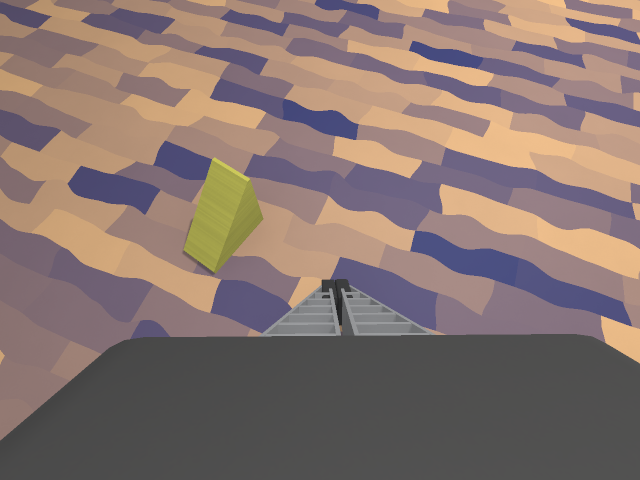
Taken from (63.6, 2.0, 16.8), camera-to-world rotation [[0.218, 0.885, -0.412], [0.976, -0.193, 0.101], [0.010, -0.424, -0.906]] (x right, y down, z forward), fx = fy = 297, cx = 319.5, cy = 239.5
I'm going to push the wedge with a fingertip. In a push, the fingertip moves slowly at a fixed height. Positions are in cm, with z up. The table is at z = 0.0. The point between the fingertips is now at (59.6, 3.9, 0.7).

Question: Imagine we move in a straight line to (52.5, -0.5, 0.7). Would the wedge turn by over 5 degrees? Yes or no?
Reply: Yes
